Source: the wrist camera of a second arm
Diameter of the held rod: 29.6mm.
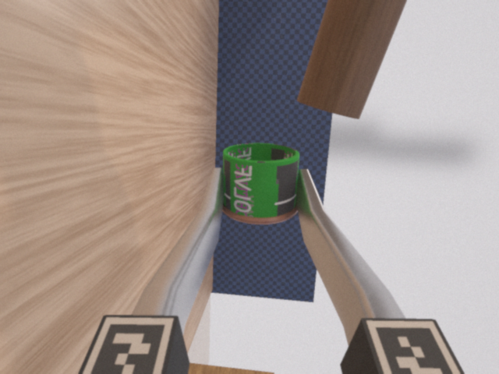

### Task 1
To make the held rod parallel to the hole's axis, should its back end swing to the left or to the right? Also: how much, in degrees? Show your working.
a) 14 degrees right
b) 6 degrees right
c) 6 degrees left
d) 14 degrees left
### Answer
Tip at [327, 109]
30 mm back along its center line: [352, 39]
If it were straight, that would be at [335, 37]
The difference has a component of 17.4 px to the right
At about 2.44 px/mm, that's 17.4 / 2.44 = 7.1 mm
Its back end leans asin(7.1 / 30) = 14° that way, so its tip points to the left
Answer: d
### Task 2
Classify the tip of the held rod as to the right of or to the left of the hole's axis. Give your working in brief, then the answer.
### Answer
Tip at [327, 109], hole at [260, 151]
Gap along the axis ≈ 16.5 mm
Pushed straight in, it lands at [323, 144]
Its miss has a component of 62.0 px to the right
Scale that way ≈ 2.21 px/mm
Offset = 62.0 / 2.21 = 28.1 mm
Answer: right
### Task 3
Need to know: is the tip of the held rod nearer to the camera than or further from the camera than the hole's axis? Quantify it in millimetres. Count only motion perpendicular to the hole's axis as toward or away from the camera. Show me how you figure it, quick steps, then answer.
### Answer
Tip at [327, 109], hole at [260, 151]
Gap along the axis ≈ 16.5 mm
Pushed straight in, it lands at [323, 144]
Its miss has a component of 10.0 px further from the camera
Scale that way ≈ 0.5 px/mm
Offset = 10.0 / 0.5 = 20.0 mm
Answer: 20.0 mm further
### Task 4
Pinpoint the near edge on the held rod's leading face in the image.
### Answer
[331, 112]
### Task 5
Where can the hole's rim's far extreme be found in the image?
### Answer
[264, 143]
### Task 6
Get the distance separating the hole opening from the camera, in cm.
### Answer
12.3 cm
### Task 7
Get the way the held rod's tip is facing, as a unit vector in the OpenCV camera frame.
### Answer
[-0.25, 0.90, 0.37]
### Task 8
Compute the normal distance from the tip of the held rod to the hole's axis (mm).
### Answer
34.4
